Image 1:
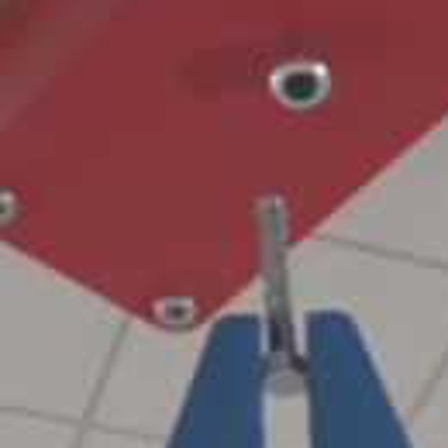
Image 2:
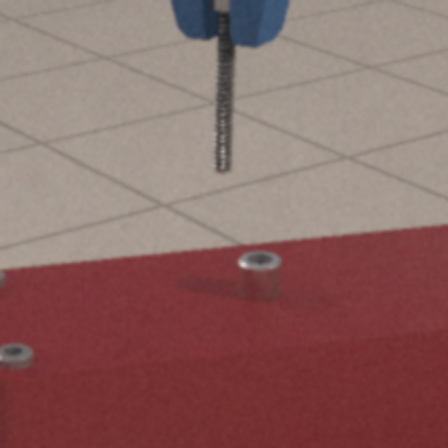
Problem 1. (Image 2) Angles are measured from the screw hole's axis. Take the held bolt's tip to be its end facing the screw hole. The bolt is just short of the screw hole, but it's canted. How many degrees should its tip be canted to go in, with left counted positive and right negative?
-2°

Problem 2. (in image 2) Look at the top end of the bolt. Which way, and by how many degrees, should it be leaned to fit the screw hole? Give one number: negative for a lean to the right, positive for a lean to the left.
+2°

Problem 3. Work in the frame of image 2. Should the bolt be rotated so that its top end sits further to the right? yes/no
no

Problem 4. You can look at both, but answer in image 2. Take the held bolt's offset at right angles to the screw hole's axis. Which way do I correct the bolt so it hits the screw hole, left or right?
right

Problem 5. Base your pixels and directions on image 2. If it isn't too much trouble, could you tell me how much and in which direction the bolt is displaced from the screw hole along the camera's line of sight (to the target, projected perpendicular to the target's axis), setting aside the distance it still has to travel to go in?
2 mm toward the camera
